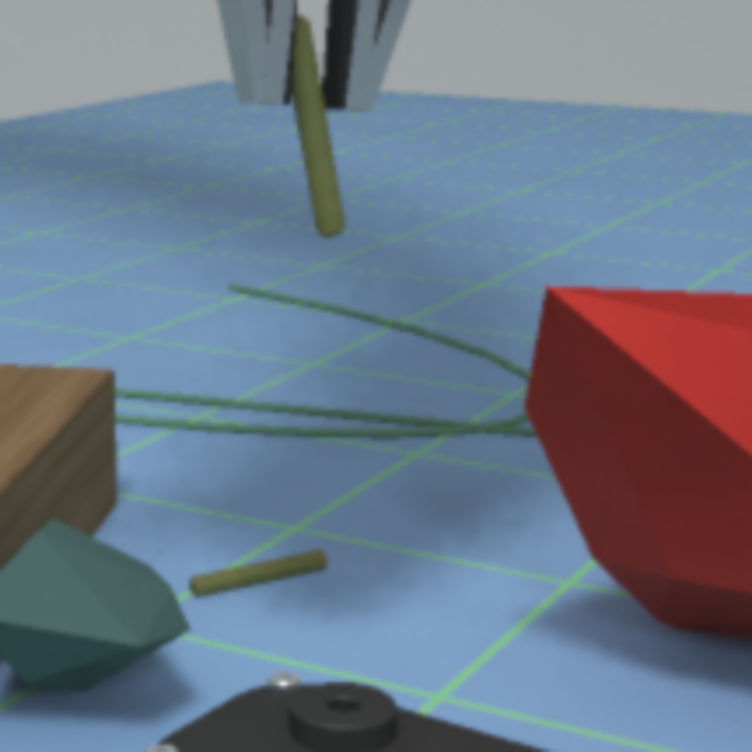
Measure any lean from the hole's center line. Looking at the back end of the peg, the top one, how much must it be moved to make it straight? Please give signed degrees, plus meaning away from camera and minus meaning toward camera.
+4°
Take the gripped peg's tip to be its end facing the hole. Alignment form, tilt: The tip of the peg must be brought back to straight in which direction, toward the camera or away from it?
The tip must be brought back 4° toward the camera.
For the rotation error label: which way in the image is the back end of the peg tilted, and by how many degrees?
Left, 12°
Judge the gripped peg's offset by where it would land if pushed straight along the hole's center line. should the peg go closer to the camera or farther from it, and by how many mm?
closer to the camera, 24.3 mm
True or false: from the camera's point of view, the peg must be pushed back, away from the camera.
False
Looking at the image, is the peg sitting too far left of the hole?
Yes
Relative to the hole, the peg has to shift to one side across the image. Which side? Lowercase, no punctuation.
right
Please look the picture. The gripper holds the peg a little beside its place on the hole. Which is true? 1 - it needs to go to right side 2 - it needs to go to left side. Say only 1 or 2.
1
